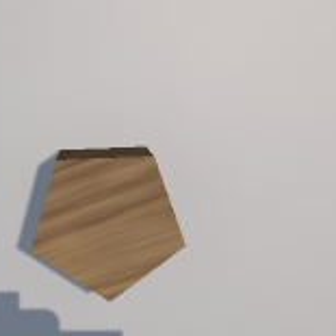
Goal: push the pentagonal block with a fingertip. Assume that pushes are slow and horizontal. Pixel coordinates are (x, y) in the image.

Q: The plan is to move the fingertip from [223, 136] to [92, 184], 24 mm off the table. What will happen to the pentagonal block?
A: It slides, and turns counterclockwise by about 40° (seen from above).
